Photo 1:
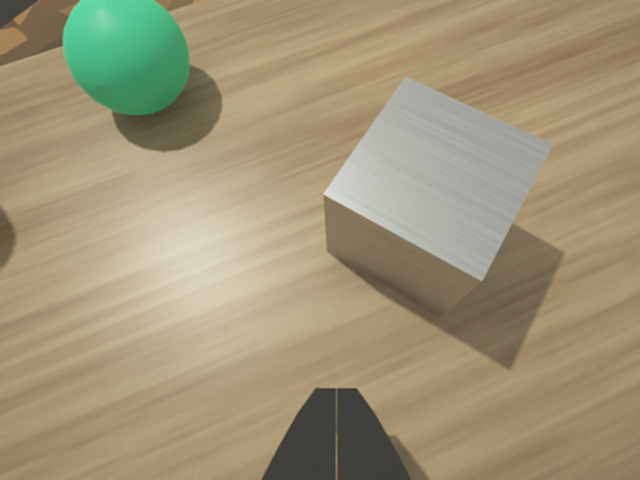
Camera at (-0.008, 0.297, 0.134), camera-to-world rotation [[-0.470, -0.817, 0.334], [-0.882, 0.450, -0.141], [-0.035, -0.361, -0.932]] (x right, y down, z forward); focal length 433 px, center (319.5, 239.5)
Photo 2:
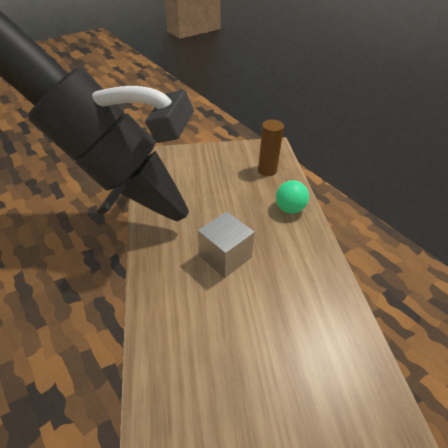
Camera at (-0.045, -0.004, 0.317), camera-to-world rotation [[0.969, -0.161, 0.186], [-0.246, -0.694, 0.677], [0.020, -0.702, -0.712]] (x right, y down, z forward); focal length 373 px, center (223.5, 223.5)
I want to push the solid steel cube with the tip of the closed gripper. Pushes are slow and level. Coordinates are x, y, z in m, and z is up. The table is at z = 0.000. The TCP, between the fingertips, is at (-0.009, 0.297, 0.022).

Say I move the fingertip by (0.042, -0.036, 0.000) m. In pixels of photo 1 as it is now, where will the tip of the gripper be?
(376, 207)

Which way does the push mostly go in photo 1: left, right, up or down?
up

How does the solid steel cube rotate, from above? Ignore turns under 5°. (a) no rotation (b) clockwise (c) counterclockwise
b
